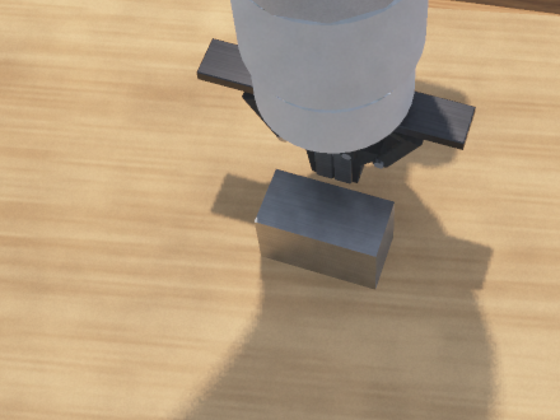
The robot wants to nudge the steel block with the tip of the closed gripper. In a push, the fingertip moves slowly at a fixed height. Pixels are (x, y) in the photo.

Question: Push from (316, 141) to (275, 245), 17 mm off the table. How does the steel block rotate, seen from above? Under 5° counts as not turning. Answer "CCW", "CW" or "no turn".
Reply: CCW
